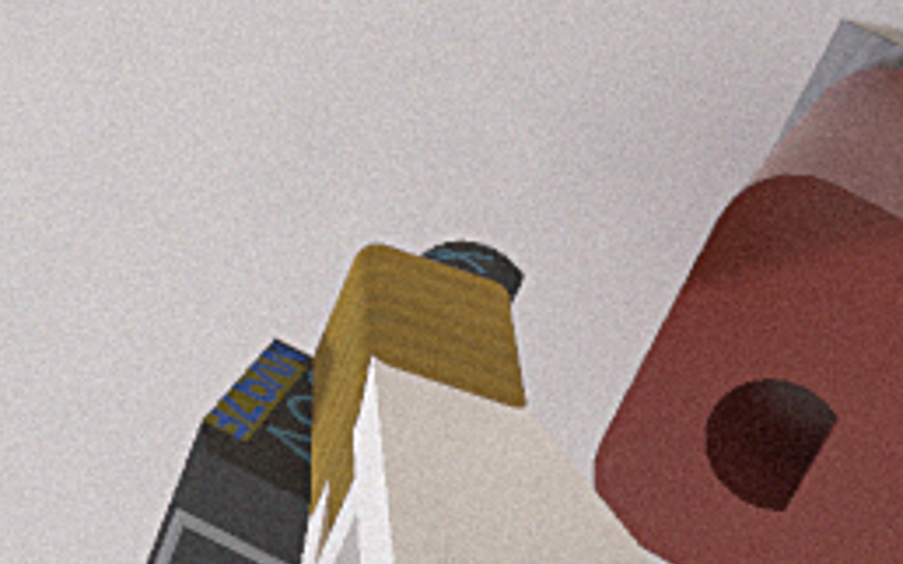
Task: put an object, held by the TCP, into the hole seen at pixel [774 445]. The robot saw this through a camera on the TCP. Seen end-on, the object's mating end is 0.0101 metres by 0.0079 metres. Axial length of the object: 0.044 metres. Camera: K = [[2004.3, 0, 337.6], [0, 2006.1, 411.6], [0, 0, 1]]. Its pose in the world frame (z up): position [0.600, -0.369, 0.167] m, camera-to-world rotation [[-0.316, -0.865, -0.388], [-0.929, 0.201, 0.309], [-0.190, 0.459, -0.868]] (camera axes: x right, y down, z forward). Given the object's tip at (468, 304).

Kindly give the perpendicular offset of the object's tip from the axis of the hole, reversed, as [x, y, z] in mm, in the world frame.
[-15.2, -17.3, 5.5]
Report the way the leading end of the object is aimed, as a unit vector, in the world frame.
[-0.09, -0.09, -0.99]
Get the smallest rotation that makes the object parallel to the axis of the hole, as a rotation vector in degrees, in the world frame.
[-5, 4, 0]
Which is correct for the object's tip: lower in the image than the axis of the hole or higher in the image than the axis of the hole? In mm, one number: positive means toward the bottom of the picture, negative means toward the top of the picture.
-10
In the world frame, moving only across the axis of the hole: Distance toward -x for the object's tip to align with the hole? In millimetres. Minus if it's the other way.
15
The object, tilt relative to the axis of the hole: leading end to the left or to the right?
left
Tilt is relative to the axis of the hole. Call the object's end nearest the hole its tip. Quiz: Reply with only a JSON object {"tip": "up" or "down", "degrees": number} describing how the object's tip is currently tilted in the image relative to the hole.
{"tip": "up", "degrees": 2}
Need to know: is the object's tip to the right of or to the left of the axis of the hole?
left
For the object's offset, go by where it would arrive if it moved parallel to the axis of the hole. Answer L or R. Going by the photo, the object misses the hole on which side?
L
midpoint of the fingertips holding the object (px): (338, 490)
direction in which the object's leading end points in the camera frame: [0.30, -0.40, 0.87]
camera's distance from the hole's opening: 14.8 cm
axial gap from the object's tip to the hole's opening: 6 mm
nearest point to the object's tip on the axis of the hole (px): (757, 476)
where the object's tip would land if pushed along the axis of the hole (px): (494, 280)
